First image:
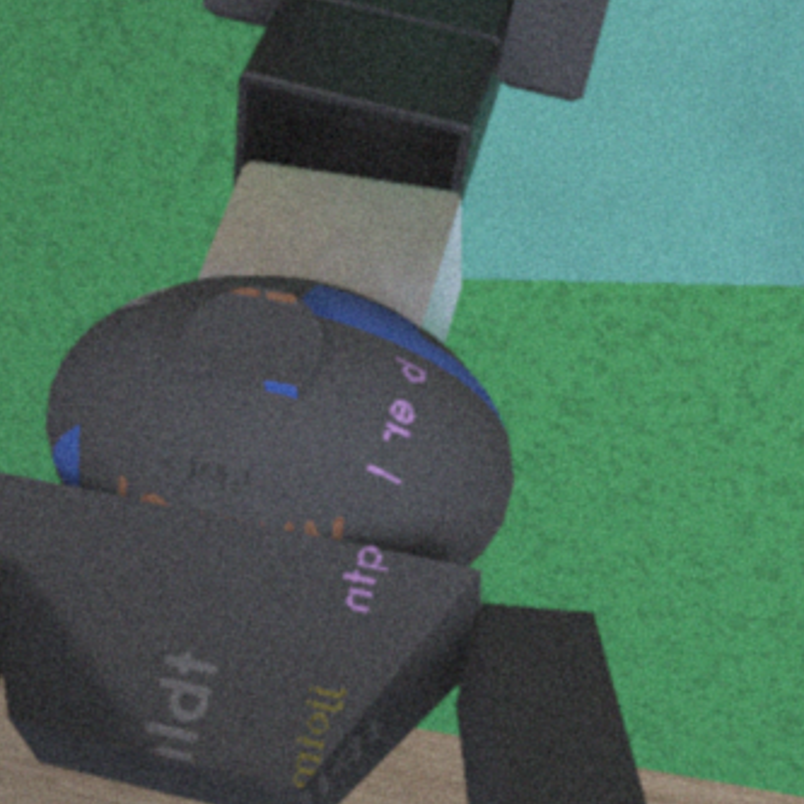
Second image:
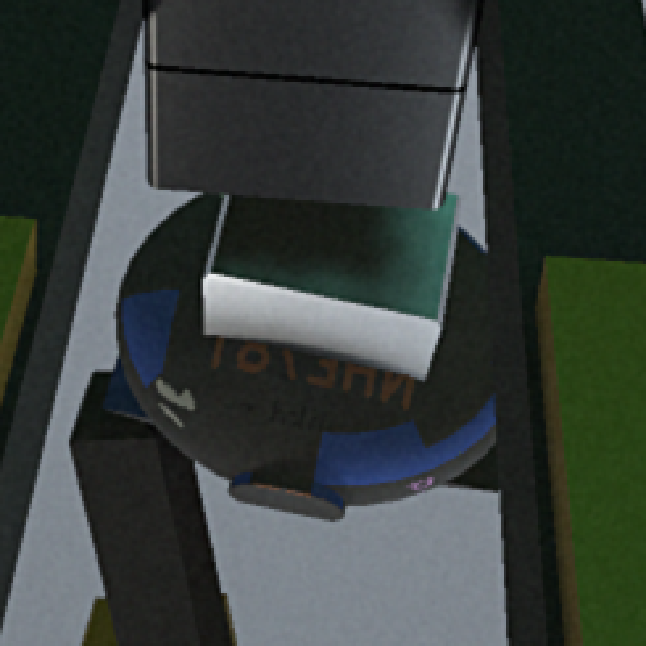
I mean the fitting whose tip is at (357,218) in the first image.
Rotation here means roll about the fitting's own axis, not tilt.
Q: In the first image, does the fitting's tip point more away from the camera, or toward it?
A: Away

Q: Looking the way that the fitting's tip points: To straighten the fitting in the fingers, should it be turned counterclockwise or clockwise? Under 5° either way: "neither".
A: Clockwise

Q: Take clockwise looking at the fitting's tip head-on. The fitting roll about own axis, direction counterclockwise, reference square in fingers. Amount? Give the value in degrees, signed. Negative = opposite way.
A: -10

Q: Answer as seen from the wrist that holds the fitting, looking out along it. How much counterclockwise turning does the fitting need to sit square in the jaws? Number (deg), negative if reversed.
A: -10

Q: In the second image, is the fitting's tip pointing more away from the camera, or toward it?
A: Toward

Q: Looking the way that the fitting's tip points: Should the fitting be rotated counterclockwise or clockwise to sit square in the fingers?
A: Clockwise
